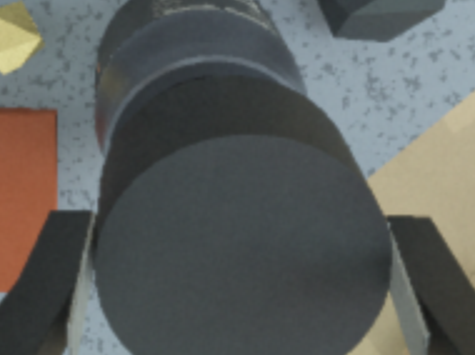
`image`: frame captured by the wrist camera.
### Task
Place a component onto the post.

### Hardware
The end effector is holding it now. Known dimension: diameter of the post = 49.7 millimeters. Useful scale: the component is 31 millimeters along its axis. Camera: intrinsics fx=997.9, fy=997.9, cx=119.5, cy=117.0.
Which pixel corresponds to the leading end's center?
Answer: (227, 196)

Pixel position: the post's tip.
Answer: (211, 159)

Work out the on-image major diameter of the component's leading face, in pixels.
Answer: 258 px

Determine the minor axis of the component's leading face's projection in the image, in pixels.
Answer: 229 px

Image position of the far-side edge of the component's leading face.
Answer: (252, 303)

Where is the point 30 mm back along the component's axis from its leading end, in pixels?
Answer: (242, 268)

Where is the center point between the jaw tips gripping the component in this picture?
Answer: (236, 233)

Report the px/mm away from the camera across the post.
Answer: 4.0

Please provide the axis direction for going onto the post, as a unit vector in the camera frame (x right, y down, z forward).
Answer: [-0.01, -0.37, 0.93]

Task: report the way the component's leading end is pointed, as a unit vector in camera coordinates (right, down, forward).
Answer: [0.00, -0.37, 0.93]

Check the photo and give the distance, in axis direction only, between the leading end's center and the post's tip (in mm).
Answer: 19.2 mm

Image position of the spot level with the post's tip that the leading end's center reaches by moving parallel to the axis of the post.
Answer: (217, 159)

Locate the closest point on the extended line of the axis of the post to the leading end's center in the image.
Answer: (220, 196)

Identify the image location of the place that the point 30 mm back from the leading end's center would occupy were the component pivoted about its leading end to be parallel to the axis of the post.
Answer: (245, 268)
